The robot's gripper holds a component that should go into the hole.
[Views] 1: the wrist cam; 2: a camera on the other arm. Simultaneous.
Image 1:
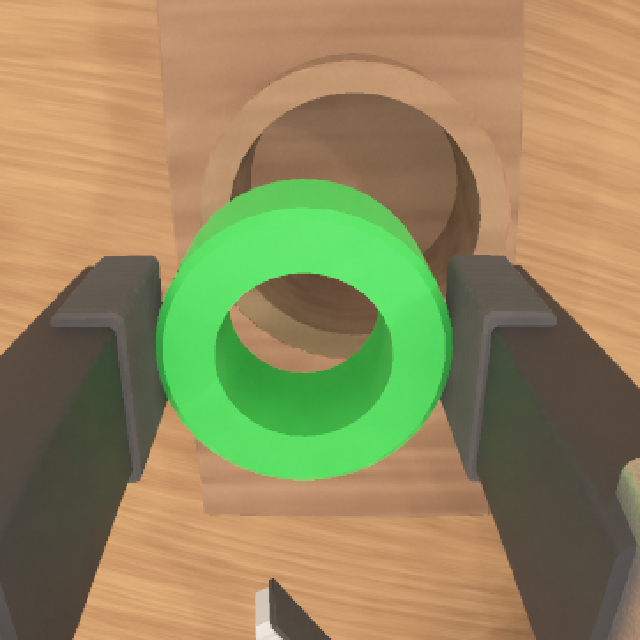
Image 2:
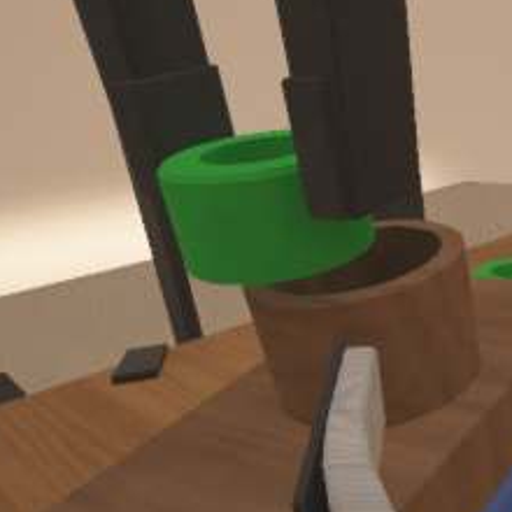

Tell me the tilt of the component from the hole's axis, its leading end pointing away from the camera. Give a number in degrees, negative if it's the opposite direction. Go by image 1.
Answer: 1
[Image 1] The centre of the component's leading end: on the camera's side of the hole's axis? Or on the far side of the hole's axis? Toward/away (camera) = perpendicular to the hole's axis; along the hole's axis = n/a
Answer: Far side
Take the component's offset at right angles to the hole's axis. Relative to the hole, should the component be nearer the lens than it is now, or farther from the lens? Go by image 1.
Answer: Nearer
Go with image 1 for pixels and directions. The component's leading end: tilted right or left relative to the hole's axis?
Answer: Left
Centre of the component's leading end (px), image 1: x=303, y=304
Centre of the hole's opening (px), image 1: x=355, y=218
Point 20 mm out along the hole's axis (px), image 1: x=356, y=258
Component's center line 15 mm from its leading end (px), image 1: x=303, y=343
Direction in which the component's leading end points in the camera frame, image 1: [0.01, -0.40, 0.92]
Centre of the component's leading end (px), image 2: x=282, y=247
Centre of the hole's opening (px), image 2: x=353, y=257
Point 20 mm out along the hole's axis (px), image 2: x=331, y=165
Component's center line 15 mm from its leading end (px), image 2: x=265, y=174
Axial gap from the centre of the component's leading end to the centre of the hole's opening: 7 mm
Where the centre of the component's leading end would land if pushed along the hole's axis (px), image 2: x=290, y=275
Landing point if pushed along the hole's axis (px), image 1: x=306, y=289
